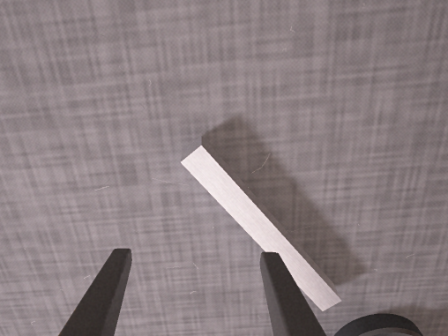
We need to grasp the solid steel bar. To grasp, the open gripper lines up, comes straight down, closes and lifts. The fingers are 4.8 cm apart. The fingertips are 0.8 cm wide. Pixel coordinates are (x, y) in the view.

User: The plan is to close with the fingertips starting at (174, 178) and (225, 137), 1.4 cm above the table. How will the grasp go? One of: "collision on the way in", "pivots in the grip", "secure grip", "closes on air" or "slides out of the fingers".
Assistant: pivots in the grip
